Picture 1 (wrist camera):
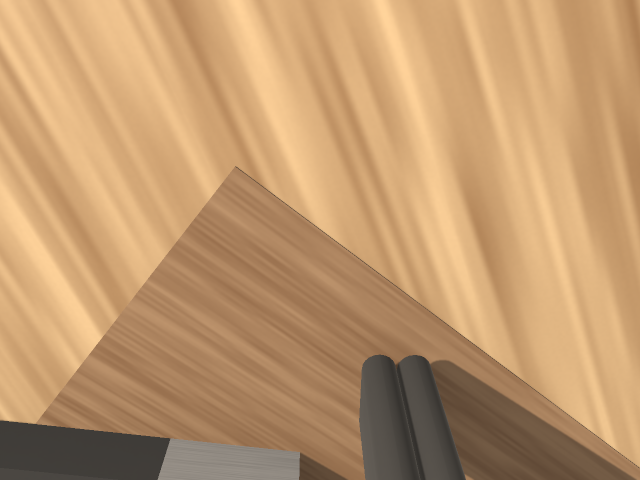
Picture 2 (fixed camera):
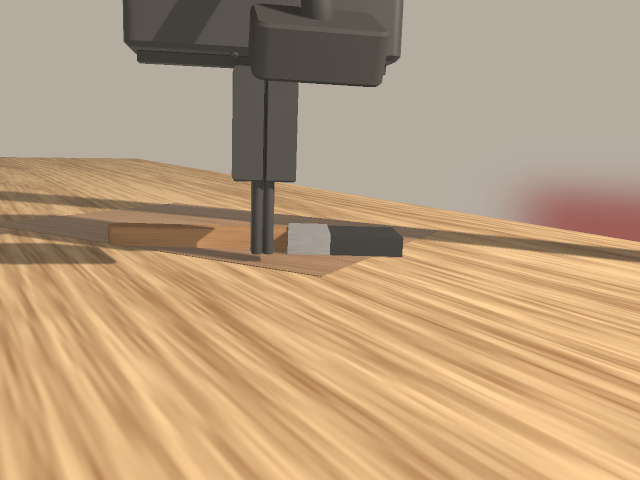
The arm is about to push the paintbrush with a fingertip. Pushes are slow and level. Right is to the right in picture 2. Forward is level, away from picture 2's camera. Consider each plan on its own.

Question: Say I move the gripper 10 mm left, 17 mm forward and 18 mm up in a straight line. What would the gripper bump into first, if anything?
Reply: Nothing

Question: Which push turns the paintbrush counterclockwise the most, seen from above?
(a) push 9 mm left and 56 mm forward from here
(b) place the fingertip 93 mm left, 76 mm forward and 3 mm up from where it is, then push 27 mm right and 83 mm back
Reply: (b)

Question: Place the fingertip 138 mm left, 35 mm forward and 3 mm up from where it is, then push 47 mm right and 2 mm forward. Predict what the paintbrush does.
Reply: It slides along with almost no turn.

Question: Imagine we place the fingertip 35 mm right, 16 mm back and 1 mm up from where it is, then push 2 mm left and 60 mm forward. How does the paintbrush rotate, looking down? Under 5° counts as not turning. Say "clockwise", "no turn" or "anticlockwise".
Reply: anticlockwise

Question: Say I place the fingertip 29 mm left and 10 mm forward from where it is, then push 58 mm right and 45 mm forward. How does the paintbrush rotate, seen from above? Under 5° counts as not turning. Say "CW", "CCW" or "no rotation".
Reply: no rotation

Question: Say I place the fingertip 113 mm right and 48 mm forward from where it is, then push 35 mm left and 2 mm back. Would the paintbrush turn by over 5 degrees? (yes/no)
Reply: no

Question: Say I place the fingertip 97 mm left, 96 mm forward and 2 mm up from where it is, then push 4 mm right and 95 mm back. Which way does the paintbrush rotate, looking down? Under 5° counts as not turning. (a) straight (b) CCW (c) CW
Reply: b

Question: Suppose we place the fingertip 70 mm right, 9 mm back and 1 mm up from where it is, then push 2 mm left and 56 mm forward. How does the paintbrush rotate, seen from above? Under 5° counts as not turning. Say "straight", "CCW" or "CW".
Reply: CCW

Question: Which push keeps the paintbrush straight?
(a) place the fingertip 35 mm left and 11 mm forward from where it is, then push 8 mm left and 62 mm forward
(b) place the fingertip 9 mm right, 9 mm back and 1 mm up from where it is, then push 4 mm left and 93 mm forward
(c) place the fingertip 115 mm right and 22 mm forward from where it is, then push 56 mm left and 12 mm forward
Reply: (c)

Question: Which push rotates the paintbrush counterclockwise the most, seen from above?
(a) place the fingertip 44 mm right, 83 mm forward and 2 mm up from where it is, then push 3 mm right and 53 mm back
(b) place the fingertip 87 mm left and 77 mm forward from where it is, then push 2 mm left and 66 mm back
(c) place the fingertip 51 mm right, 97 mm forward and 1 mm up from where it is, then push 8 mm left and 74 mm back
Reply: (b)

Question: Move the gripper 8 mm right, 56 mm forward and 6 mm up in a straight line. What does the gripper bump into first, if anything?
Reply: The paintbrush

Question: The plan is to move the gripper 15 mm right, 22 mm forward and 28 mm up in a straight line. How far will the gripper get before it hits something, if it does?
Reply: All the way
